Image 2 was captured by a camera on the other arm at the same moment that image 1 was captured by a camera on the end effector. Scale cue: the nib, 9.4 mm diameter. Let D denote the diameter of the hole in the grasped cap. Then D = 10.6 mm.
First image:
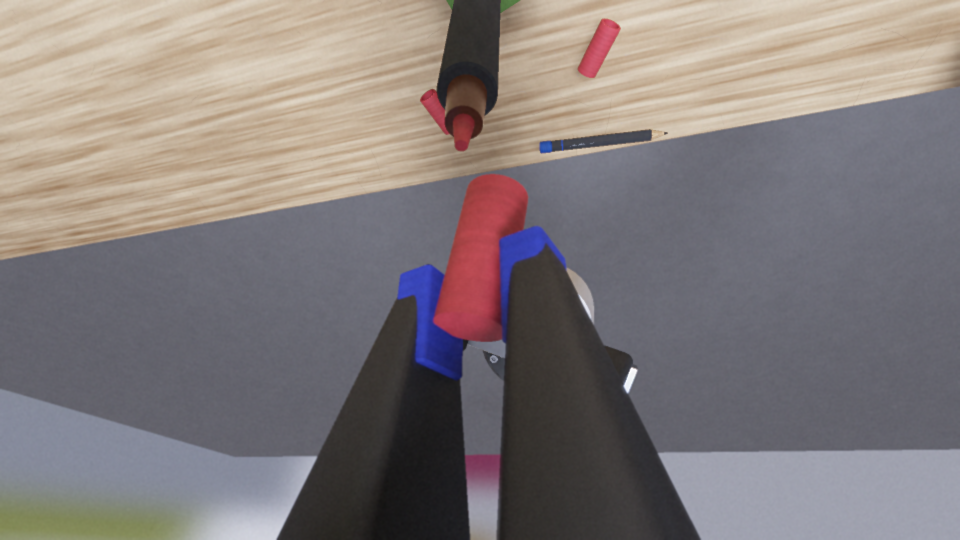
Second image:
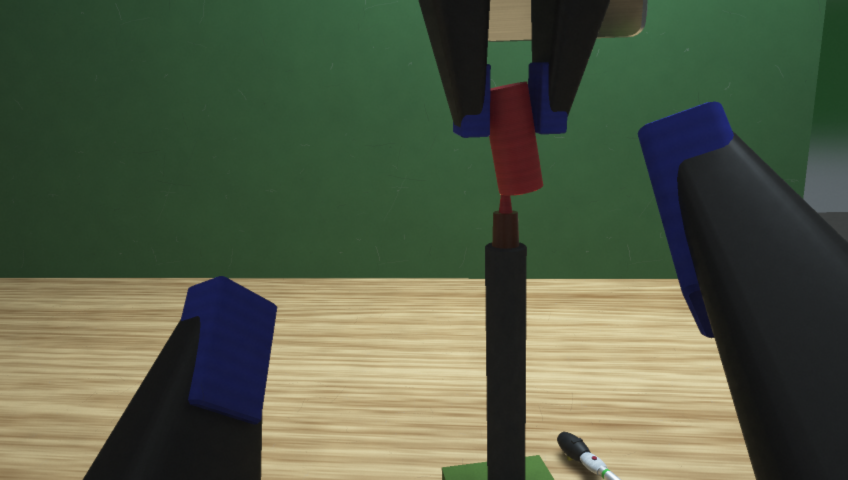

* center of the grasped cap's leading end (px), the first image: (497, 195)
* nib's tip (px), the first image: (461, 145)
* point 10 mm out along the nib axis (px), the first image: (457, 178)
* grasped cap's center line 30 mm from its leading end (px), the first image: (472, 316)
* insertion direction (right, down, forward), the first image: [0.04, -0.81, 0.59]
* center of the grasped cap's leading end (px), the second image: (521, 189)
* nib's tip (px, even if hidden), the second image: (505, 189)
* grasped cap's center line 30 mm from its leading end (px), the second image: (505, 94)
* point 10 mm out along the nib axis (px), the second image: (505, 160)
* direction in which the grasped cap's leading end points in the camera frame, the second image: [0.21, 0.94, 0.28]
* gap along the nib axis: 1.9 mm
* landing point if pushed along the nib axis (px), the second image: (521, 195)
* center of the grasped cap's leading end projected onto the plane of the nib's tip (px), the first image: (497, 189)
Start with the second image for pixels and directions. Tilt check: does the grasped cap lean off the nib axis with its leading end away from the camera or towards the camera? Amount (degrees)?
away, 5°
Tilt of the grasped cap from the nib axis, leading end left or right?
right
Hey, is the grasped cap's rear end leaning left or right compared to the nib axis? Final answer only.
left
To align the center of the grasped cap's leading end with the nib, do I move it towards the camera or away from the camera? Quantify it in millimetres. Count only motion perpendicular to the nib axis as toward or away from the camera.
away, 13.0 mm
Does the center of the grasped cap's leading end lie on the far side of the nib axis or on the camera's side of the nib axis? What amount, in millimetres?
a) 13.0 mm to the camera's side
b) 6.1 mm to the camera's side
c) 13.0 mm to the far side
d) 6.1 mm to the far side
a
